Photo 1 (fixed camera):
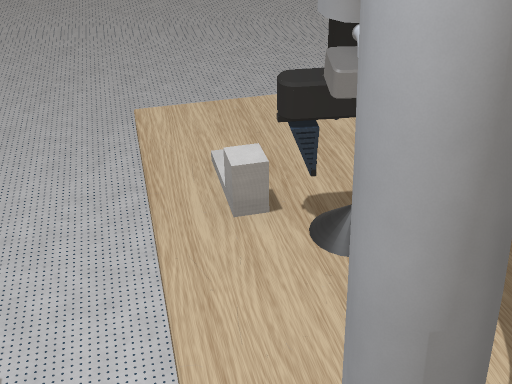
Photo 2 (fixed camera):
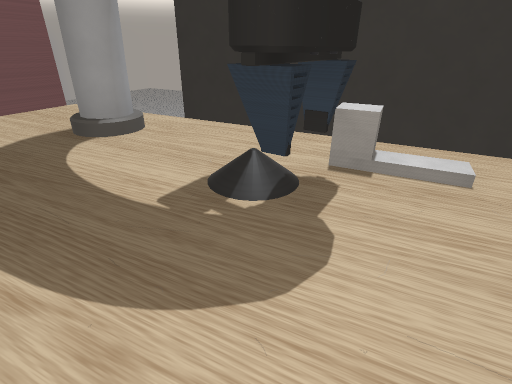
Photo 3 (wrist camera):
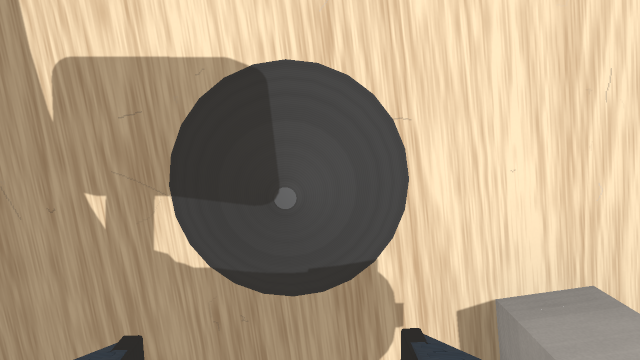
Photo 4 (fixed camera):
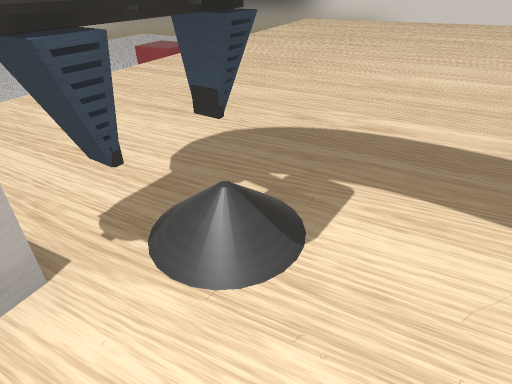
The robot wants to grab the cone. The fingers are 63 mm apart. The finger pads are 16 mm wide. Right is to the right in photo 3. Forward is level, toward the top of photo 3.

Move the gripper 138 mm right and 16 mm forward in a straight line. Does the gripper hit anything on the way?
Yes.
